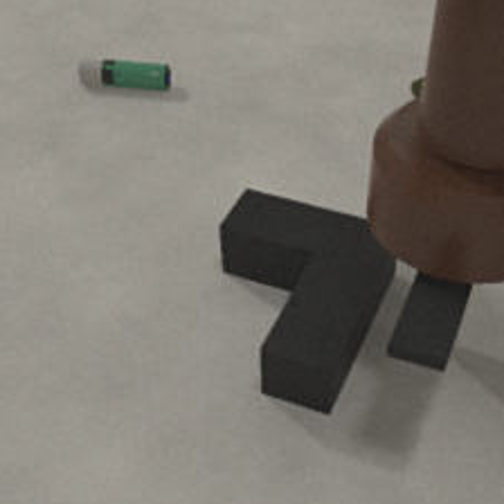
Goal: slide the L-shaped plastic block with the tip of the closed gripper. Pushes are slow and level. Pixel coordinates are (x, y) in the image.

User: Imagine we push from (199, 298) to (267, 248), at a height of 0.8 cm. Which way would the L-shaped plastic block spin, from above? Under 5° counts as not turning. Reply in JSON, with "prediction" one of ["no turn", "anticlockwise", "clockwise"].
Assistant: {"prediction": "clockwise"}
